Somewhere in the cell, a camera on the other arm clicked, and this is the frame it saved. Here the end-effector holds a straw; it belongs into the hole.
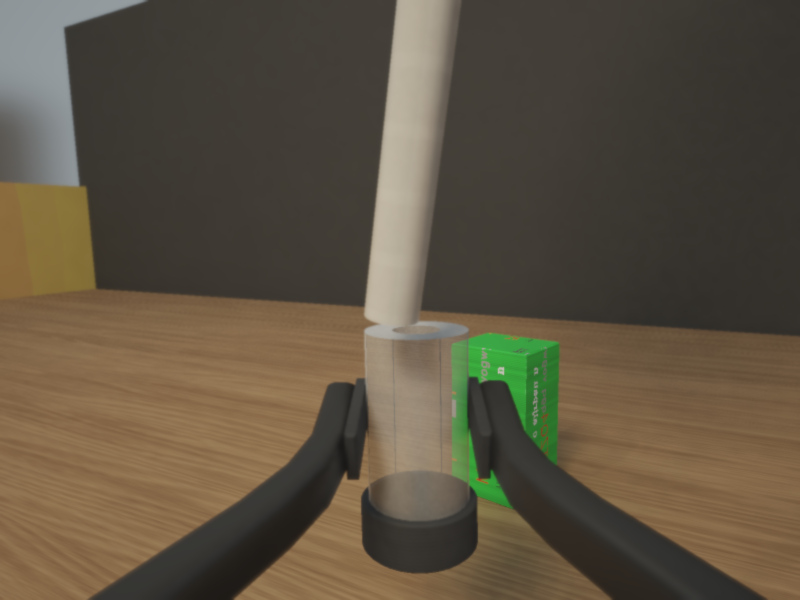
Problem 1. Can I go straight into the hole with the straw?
Not yet. Tilt the straw's back end 8° to the left and 8° away from the viewer, pivoting on its leading end. Move the straw 3.9 mm to the right and 17.2 mm away from the viewer. Then guide it straight in.
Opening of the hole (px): (416, 329)
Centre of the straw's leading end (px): (391, 317)
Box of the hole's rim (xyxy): [392, 325, 440, 334]
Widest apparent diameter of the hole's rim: 48 px
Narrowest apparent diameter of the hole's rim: 8 px
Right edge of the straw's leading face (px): (418, 320)
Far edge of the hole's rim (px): (415, 325)
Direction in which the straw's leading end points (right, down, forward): [-0.12, 0.96, 0.26]
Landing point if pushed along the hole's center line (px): (392, 350)
